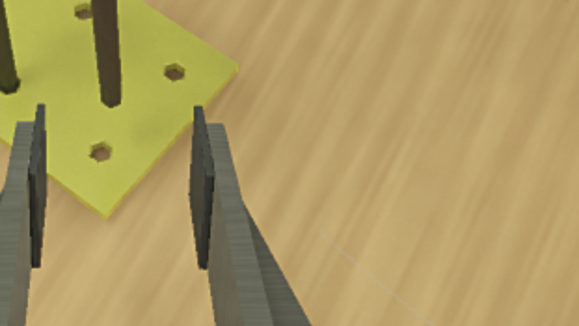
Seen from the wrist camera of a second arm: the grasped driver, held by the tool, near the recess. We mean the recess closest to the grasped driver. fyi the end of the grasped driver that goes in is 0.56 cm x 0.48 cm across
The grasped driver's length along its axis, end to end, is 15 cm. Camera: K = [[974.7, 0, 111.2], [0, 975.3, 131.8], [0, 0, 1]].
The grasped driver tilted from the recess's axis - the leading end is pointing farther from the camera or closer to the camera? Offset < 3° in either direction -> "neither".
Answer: neither
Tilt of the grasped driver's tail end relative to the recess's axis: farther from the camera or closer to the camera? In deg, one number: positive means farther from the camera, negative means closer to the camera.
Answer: -2
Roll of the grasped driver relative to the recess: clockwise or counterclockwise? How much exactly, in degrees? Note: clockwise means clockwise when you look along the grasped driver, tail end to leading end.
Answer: 0°
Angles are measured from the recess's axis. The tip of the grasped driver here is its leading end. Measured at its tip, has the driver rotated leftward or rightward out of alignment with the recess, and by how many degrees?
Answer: Rightward, 2°
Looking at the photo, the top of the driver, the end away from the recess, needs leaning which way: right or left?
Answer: right
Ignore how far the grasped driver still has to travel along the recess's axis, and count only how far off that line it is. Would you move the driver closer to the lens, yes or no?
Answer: Yes
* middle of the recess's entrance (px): (100, 150)
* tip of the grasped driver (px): (111, 99)
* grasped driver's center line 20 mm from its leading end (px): (108, 57)
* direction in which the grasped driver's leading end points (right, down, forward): [0.04, 0.45, 0.89]
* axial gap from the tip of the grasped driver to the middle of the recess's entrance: 0.024 m
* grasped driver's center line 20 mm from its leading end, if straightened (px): (110, 54)
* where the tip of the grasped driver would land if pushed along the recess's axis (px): (112, 146)
